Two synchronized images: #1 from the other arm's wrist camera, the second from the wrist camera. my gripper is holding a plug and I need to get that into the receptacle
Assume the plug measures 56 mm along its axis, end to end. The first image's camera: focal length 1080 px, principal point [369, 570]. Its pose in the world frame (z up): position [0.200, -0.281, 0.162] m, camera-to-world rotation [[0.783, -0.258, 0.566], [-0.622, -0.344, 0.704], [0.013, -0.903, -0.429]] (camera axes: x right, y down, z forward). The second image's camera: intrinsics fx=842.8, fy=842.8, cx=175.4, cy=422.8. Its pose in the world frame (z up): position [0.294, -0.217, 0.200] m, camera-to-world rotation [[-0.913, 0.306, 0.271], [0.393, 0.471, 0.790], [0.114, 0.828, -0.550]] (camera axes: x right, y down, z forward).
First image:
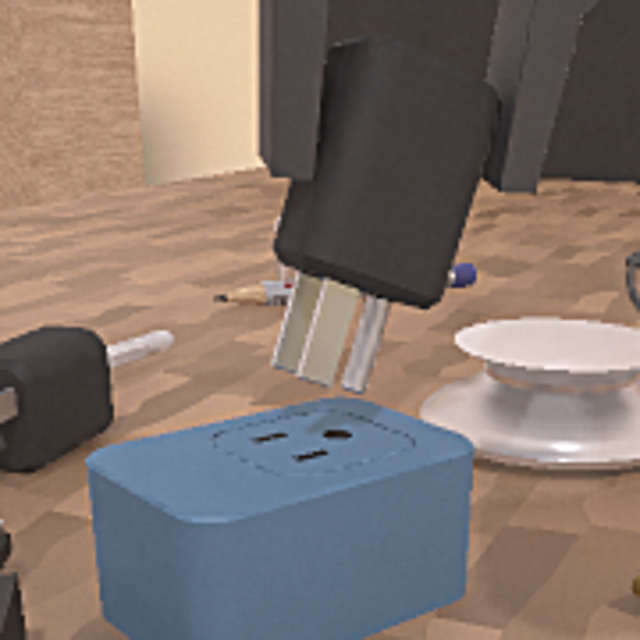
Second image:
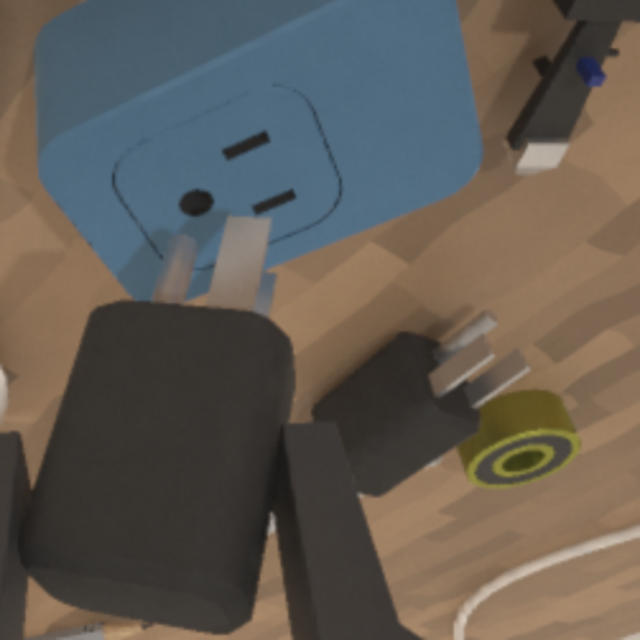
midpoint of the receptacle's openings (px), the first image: [312, 440]
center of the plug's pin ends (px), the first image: [324, 383]
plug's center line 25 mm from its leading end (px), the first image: [364, 247]
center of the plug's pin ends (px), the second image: [221, 244]
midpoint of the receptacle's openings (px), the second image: [230, 188]
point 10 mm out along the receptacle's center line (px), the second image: [240, 233]
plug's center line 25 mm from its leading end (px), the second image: [185, 385]
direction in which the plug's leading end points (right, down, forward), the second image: [0.22, -0.88, 0.42]
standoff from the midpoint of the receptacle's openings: 10.1 mm
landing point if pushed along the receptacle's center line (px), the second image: [212, 199]
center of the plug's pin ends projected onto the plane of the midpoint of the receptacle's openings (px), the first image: [324, 436]
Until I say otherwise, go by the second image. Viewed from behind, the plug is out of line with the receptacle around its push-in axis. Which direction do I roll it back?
Counterclockwise
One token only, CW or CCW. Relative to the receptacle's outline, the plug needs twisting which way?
CCW
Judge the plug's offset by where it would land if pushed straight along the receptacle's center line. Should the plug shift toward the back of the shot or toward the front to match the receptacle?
Toward the front
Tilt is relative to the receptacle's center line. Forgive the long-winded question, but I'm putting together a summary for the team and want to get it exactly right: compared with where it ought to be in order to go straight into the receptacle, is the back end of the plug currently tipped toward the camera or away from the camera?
Away
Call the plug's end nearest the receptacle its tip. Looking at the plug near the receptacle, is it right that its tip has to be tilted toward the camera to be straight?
No
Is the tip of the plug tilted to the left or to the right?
The tip is tilted to the right.
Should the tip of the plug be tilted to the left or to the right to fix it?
The tip should be tilted to the left.
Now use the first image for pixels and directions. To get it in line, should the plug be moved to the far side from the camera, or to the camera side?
To the camera side, 2.5 mm.
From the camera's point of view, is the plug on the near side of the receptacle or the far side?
The far side.
